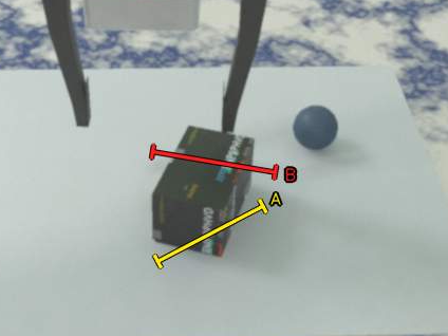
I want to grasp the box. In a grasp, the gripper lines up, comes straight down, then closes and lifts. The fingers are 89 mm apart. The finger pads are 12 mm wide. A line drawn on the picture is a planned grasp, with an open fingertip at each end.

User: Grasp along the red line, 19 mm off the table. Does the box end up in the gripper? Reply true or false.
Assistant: true
